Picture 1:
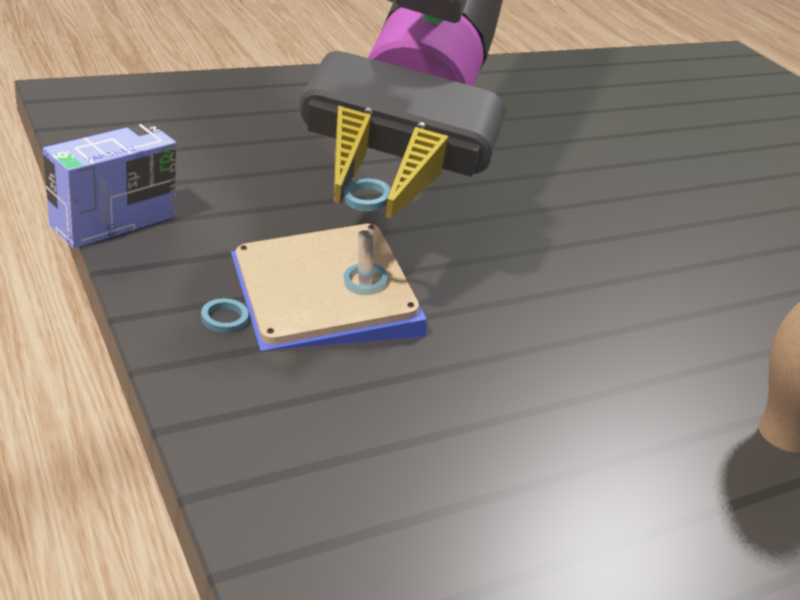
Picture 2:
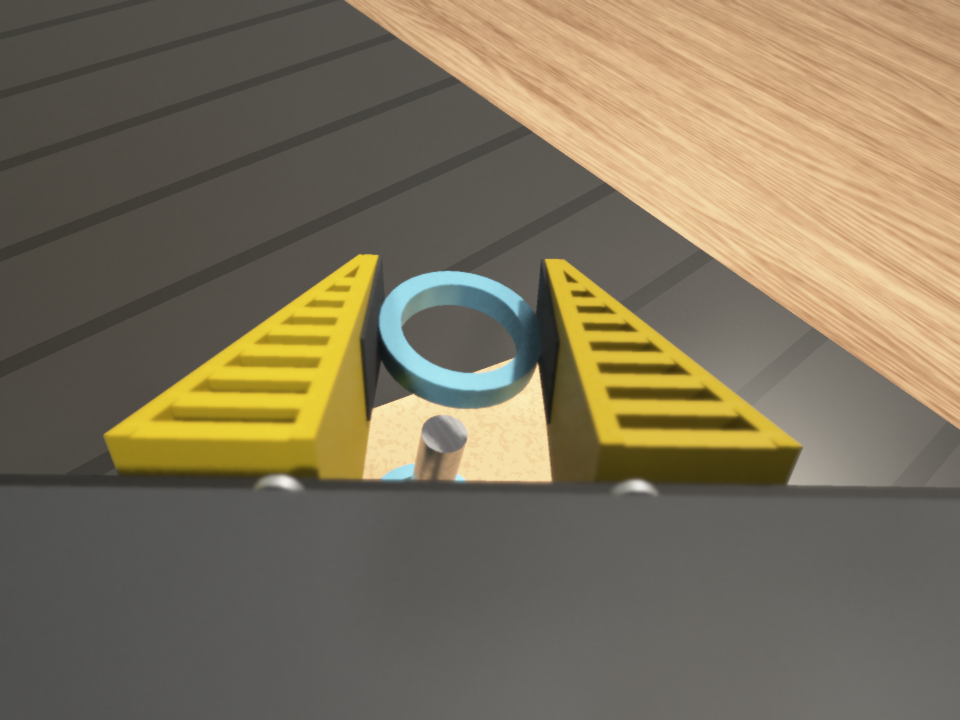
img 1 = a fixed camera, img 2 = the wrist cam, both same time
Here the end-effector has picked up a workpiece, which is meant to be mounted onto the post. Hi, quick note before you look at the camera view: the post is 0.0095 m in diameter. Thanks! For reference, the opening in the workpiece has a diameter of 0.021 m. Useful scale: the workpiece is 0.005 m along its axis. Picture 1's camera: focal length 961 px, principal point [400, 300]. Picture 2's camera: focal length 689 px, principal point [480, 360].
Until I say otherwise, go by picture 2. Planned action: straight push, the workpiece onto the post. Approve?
Yes. It's lined up and straight, so guide it straight on.
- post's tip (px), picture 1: [365, 234]
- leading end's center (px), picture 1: [367, 198]
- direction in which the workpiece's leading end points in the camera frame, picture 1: [-0.02, 0.78, 0.62]
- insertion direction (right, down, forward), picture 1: [-0.02, 0.78, 0.62]
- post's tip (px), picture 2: [444, 433]
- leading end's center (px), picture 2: [458, 346]
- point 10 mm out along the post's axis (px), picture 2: [452, 402]
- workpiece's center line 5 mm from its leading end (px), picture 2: [462, 326]
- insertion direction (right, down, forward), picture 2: [-0.18, 0.67, 0.72]
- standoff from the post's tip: 26 mm
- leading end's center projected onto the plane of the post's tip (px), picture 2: [437, 434]
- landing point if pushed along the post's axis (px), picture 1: [367, 234]
